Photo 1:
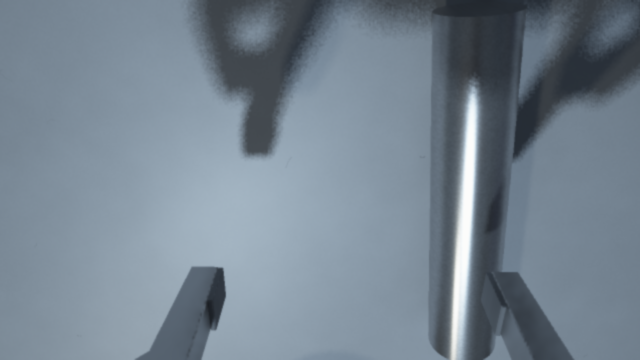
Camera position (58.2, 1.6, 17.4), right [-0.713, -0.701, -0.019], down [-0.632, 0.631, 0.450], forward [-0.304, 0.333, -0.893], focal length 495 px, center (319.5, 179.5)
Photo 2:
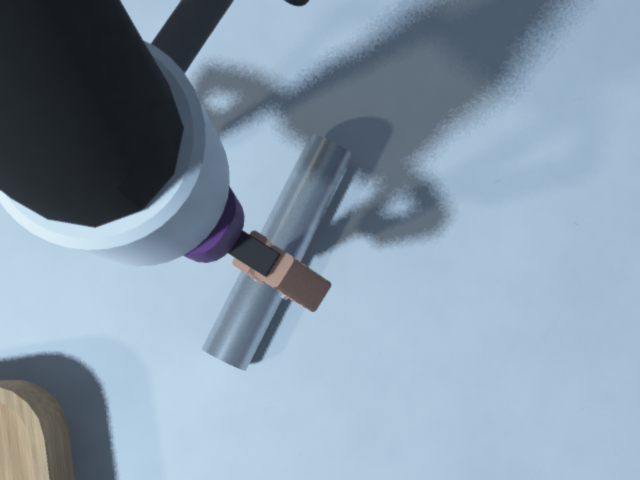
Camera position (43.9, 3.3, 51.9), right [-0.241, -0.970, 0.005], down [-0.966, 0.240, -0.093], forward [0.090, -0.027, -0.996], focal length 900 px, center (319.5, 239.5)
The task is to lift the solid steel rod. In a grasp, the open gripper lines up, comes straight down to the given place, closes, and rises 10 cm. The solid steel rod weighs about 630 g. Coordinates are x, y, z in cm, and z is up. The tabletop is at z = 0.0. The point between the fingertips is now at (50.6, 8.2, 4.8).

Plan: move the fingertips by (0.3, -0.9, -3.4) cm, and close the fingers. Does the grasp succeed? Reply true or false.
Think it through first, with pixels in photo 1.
Open fingertips: (250, 204) and (470, 208)
Their height above the table: 1.3 cm
Way in: a finger hits the solid steel rod at (479, 241).
Answer: false

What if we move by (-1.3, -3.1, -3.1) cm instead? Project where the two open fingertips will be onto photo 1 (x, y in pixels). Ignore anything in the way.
(323, 198) and (551, 201)
